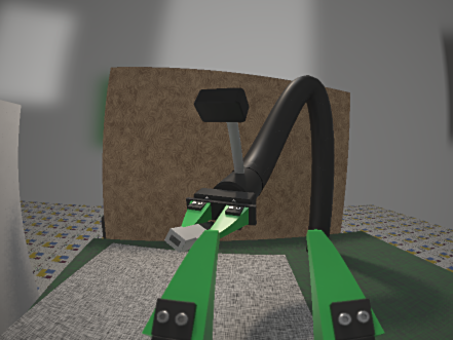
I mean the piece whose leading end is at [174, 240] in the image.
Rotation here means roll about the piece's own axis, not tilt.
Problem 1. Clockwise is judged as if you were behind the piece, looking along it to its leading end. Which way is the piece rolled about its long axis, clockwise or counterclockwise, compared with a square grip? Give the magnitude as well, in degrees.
Counterclockwise, 26°
